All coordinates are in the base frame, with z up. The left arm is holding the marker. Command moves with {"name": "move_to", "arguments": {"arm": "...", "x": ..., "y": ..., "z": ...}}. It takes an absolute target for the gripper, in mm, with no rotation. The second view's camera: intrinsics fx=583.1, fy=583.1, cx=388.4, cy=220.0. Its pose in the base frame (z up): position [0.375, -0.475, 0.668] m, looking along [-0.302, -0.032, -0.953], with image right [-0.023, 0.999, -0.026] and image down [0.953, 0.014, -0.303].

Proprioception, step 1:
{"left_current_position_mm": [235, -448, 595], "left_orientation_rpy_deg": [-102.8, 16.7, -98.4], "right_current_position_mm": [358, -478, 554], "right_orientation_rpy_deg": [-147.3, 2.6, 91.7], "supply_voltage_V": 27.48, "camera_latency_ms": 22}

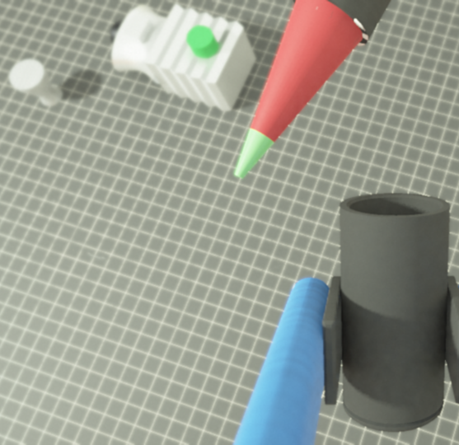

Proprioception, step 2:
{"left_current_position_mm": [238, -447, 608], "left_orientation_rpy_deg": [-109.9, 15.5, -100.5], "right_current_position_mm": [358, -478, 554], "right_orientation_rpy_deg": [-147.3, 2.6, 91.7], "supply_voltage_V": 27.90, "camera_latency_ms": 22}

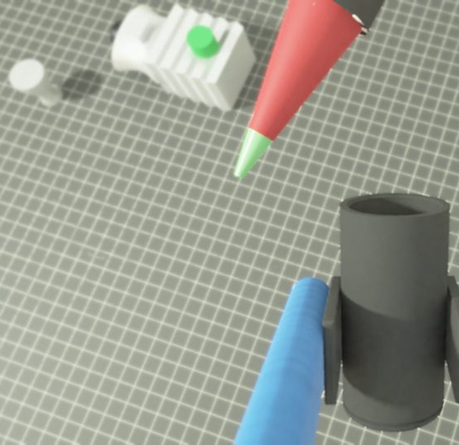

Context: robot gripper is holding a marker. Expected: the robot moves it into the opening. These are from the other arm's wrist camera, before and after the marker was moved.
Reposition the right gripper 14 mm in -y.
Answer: {"name": "move_to", "arguments": {"arm": "right", "x": 358, "y": -492, "z": 554}}

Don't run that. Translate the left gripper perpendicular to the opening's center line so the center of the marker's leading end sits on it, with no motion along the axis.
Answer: {"name": "move_to", "arguments": {"arm": "left", "x": 236, "y": -420, "z": 605}}
